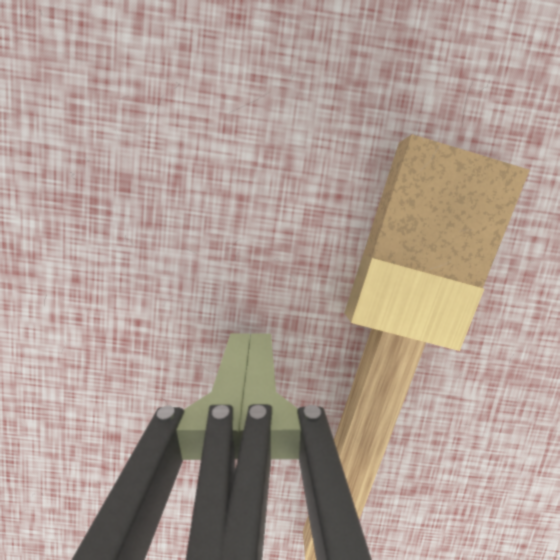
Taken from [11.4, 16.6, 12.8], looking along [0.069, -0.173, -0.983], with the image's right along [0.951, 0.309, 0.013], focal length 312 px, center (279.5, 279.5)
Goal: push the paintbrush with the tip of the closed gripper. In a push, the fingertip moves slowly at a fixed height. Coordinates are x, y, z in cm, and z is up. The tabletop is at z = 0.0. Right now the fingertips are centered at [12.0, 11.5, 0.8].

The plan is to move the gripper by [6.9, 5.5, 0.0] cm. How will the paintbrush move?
It slides, and turns clockwise by about 25° (seen from above).
